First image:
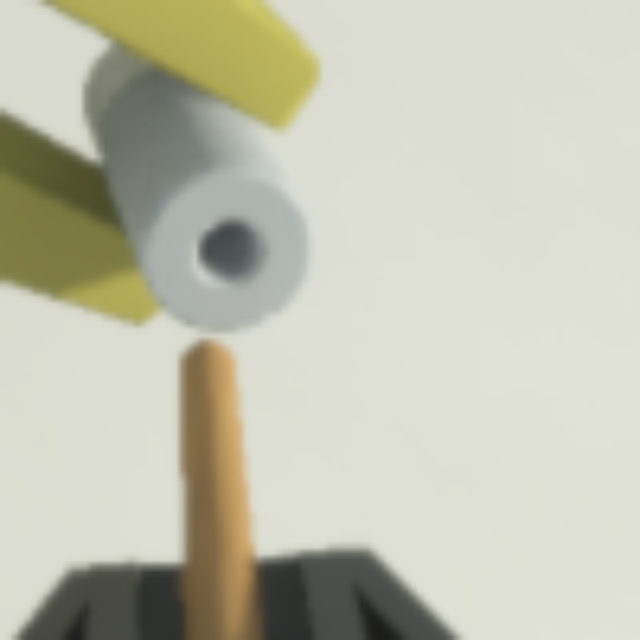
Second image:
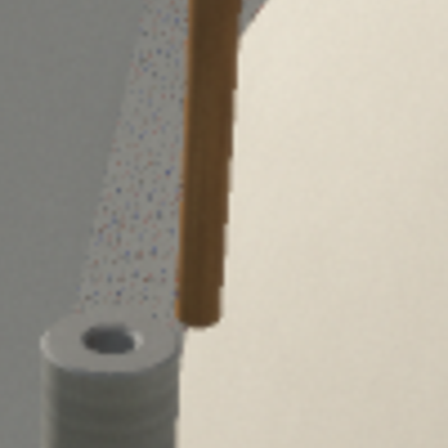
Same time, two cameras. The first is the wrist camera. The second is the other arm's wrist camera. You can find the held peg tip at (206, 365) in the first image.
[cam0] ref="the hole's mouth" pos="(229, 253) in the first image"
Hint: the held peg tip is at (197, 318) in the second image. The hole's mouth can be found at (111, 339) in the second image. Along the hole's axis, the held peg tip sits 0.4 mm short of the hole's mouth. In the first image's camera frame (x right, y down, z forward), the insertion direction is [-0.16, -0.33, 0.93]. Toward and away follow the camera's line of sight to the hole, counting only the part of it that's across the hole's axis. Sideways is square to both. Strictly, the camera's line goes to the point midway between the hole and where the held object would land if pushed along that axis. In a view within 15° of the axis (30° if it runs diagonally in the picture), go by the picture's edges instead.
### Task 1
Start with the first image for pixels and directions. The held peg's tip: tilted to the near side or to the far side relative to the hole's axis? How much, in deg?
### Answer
8 degrees to the far side

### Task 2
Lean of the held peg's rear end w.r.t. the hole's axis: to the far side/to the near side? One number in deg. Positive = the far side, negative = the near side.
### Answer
-8

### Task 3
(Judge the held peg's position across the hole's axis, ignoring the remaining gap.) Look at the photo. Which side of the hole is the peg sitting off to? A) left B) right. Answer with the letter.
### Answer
A

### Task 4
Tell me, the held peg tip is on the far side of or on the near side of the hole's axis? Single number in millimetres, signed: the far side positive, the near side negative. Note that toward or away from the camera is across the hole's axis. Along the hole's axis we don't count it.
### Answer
+7

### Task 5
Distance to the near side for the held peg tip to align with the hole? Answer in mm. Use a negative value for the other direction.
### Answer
+7

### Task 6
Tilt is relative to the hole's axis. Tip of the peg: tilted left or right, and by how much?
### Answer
Right by 6°

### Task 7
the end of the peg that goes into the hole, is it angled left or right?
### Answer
right
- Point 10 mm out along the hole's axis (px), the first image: (255, 306)
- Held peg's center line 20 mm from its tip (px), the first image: (213, 463)
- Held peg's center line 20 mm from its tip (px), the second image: (208, 133)
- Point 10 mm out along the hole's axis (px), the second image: (112, 239)
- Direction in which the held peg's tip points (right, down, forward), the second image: [0.00, 0.86, 0.51]
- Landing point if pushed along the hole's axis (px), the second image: (197, 322)
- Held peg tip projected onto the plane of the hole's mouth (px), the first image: (206, 363)

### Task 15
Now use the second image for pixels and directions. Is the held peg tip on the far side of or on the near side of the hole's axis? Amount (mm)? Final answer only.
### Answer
4 mm to the far side
